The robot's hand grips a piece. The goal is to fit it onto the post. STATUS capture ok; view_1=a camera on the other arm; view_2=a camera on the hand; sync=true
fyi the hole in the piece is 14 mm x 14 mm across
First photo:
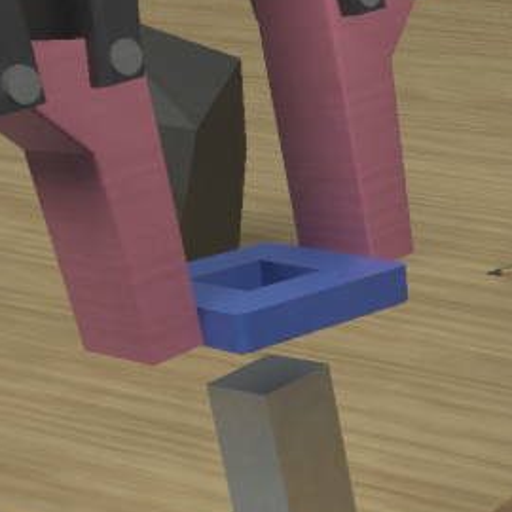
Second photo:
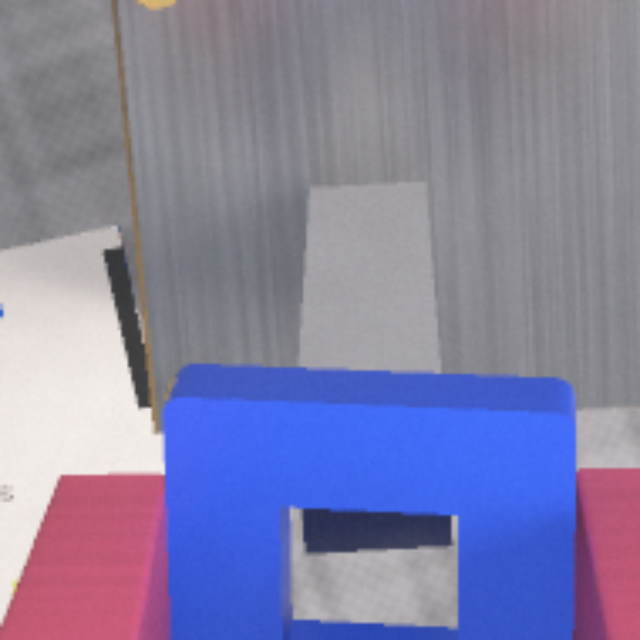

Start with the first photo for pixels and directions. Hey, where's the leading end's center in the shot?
(257, 311)

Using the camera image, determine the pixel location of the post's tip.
(267, 373)

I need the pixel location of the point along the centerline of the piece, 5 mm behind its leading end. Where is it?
(254, 278)

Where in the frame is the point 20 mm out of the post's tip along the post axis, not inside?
(241, 246)

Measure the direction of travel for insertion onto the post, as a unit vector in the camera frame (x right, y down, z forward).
[0.16, 0.94, 0.31]

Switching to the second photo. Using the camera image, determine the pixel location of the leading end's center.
(375, 548)

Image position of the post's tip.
(374, 484)

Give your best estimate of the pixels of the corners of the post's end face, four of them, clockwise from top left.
(294, 422), (445, 413), (452, 546), (304, 554)

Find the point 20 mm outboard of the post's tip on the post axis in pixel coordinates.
(376, 638)

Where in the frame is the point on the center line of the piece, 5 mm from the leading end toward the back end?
(369, 585)

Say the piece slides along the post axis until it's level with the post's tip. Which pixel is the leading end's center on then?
(374, 477)

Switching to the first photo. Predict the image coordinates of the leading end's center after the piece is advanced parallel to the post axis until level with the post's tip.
(270, 374)

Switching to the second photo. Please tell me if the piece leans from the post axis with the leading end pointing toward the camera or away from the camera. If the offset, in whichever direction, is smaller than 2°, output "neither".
neither

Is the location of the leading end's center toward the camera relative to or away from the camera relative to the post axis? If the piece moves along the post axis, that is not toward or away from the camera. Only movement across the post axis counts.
Toward

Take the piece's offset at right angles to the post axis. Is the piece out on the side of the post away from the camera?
No

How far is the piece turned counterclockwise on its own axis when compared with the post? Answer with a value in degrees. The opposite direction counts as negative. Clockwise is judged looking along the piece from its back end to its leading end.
-3

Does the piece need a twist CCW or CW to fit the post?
It needs a 3° twist CCW.

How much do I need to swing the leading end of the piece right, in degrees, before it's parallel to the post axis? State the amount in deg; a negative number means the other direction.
-6

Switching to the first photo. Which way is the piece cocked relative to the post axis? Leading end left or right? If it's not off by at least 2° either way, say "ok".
Left

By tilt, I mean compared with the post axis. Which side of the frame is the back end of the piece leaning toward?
Right

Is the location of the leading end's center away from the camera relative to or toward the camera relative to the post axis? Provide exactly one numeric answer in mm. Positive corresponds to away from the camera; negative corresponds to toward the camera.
-0.6
